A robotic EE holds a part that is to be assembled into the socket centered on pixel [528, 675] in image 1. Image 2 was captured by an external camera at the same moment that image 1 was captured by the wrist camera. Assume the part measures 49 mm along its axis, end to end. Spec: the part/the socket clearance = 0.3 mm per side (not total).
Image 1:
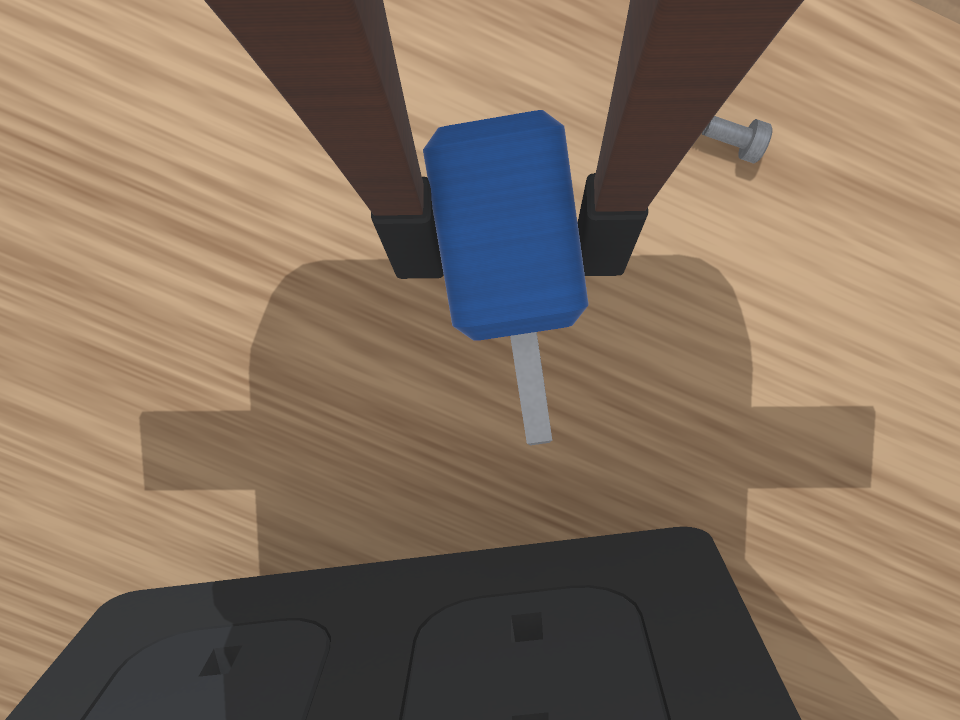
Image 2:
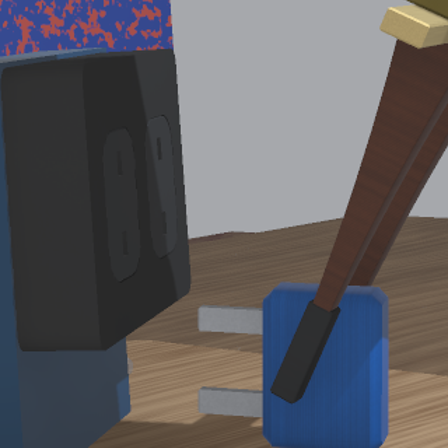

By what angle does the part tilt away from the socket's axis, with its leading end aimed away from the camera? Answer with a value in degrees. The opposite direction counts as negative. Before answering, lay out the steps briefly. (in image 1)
If it were straight, the part would be seen about 70° from end-on
It's seen about 74° from end-on
Its rear end leans 74 - 70 = 4° further from the camera, so its leading end points nearer to the camera
=> -4
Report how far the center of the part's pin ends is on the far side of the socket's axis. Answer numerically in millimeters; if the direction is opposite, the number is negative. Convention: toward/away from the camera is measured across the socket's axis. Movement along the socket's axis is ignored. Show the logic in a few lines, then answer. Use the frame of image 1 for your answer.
Image 1: leading end at (537, 420), socket at (528, 675)
Image 2: leading end at (199, 358), socket at (122, 203)
Let g be the gap along the axis, d the offset away from image 1's camera, and s the offset to the right in image 1
s ≈ 6.9 mm
In image 1 it looks 40.4 mm out along the axis: 0.81 g + 0.59 d - 0.02 s = 40.4
In image 2 it looks 42.0 mm across the axis (down is positive): 0.99 d + 0.14 s = 42.0
Solving: g = 19.9 mm, d = 41.4 mm
=> 41.4
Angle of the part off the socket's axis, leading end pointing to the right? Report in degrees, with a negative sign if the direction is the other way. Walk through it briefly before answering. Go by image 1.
Leading end at (537, 420)
30 mm back along its center line: (511, 247)
If it were straight, that would be at (513, 248)
The difference has a component of 1.8 px to the left
At about 6.1 px/mm, that's 1.8 / 6.1 = 0.3 mm
Its rear end leans asin(0.3 / 30) = 1° that way, so its leading end points to the right
=> 1
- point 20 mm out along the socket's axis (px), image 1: (507, 538)
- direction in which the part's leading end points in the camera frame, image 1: [0.16, 0.97, 0.19]
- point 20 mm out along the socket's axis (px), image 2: (193, 201)
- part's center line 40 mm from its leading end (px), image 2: (348, 367)
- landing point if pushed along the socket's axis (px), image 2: (127, 359)
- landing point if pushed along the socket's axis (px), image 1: (552, 524)
